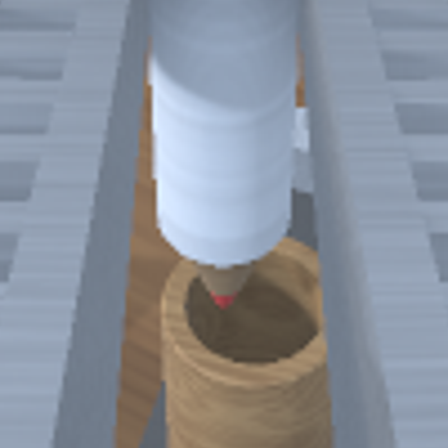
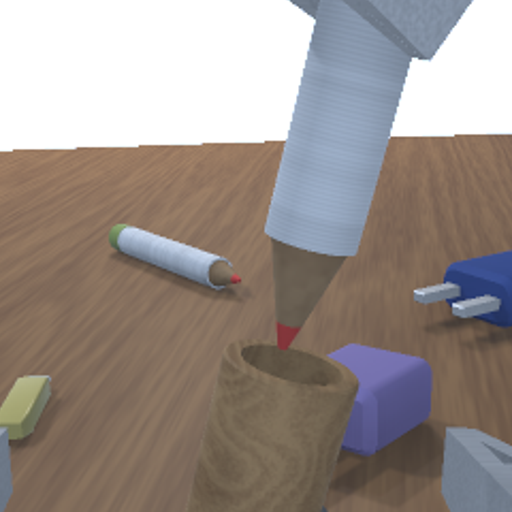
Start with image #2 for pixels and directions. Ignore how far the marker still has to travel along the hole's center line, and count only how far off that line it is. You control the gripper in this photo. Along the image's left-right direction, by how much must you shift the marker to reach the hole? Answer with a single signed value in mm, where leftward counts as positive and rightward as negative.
-2.0 mm
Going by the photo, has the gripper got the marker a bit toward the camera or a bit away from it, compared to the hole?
A bit away from the camera, 2.9 mm.
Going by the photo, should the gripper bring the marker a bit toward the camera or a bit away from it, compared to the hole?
A bit toward the camera, 2.9 mm.
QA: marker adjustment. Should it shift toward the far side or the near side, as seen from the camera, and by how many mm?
Near side, 2.9 mm
